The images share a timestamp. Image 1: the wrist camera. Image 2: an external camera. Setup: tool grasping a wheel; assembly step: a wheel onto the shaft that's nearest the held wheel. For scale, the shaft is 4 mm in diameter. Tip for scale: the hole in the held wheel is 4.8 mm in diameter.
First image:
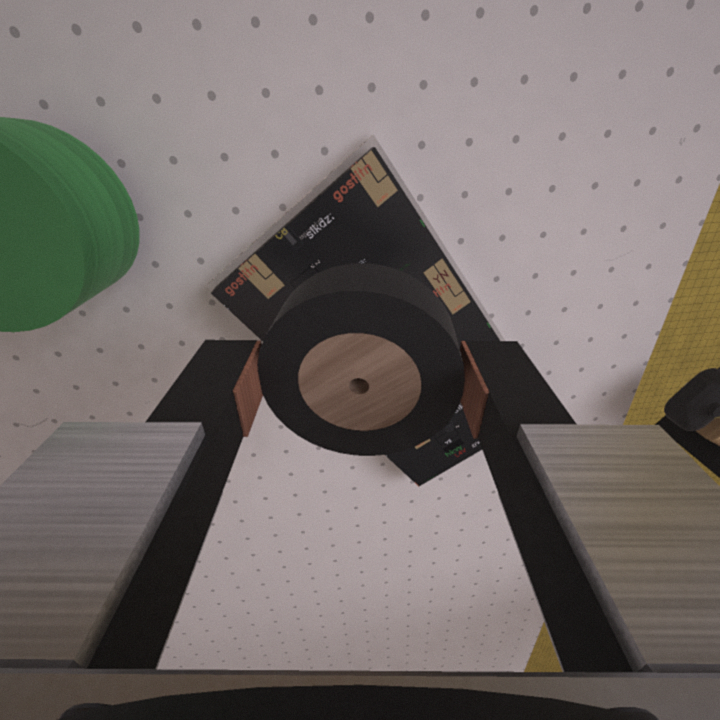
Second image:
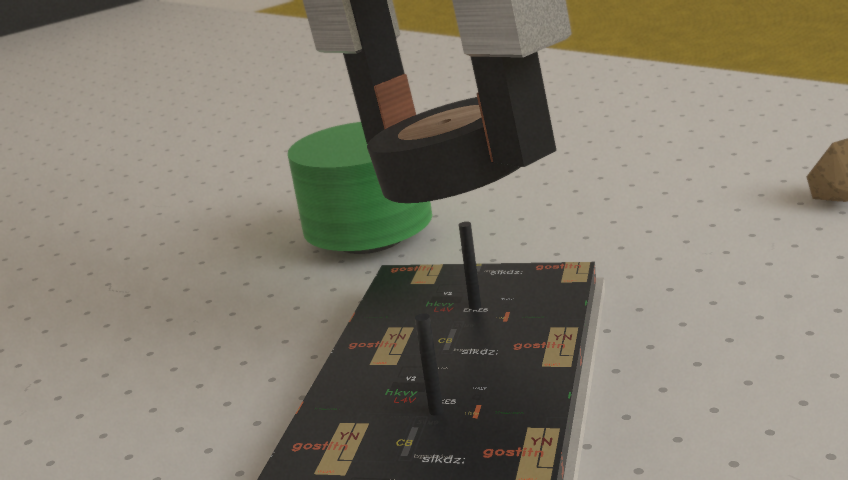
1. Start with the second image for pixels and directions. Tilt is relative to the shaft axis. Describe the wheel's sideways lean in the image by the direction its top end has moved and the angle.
Left, 10°
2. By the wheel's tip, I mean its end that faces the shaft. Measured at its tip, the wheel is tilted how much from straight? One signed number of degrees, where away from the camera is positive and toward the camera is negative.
-5°
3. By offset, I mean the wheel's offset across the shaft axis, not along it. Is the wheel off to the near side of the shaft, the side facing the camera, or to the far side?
near
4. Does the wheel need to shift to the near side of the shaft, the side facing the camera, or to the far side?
far
